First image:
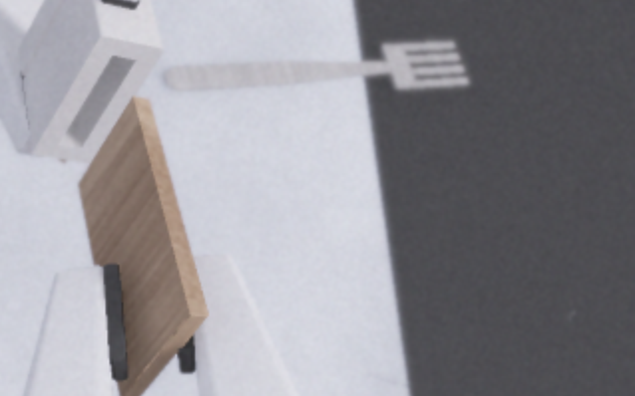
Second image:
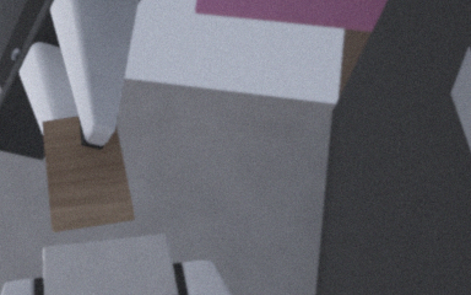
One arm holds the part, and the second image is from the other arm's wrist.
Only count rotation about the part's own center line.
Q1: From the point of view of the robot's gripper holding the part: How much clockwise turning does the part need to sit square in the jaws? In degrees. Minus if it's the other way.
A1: -30
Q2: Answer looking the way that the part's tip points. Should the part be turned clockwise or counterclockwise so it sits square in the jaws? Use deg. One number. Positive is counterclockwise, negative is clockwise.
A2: 30
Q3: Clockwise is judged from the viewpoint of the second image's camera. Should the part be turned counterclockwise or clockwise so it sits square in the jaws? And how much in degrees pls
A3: 30° clockwise
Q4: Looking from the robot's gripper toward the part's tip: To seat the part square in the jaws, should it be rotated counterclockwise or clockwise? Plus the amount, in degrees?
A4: 30° counterclockwise
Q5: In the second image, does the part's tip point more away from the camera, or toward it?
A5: toward
